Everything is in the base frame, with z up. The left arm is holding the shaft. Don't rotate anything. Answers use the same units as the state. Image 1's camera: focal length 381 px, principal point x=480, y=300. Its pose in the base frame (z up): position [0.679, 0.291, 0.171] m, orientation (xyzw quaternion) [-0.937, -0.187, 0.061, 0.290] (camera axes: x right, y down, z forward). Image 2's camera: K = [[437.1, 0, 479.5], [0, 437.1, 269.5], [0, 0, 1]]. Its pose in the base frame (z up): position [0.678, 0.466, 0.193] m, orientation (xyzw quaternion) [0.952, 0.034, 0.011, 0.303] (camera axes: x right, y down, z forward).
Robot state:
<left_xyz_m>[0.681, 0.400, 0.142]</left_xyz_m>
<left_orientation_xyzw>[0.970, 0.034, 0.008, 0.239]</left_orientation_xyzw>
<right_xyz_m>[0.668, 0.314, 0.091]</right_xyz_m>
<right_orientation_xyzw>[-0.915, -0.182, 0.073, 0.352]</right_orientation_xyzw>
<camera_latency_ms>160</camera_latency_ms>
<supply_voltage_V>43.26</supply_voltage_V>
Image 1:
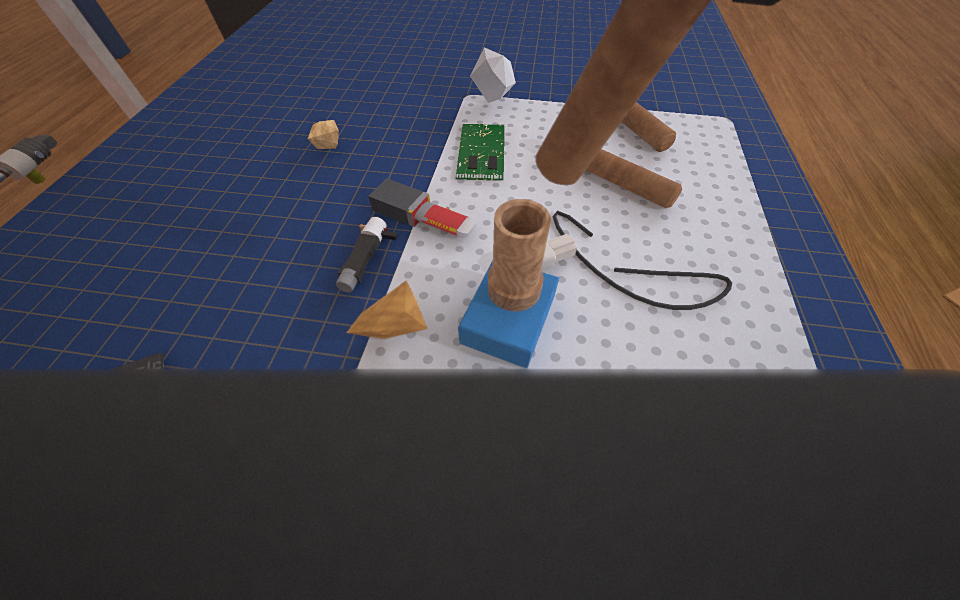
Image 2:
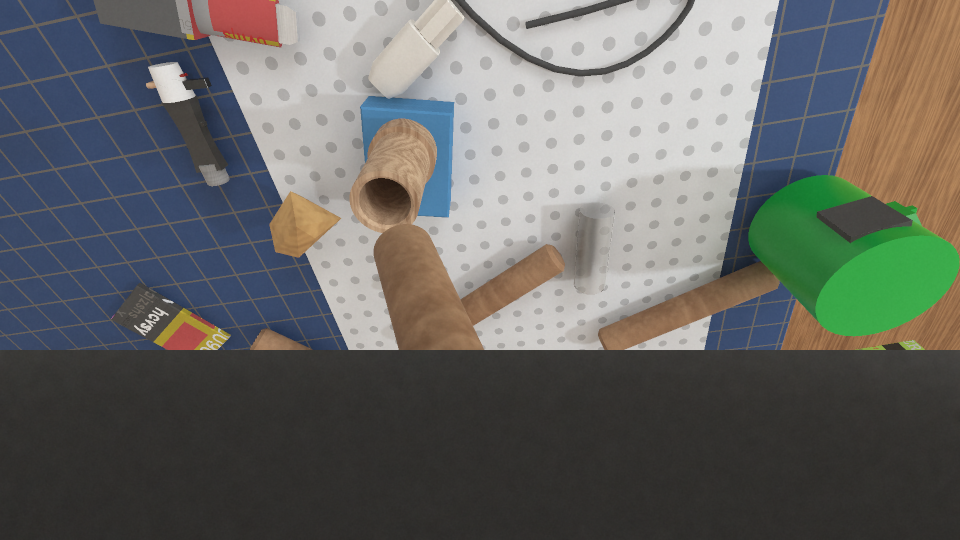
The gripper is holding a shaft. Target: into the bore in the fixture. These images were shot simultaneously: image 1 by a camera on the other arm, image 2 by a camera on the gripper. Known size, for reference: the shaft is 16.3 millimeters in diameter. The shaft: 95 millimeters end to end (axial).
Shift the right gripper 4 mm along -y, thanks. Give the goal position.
[0.668, 0.310, 0.091]

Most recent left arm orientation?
[0.970, 0.034, 0.008, 0.239]

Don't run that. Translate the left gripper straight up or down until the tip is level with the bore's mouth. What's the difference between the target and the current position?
[0.000, 0.000, -0.025]
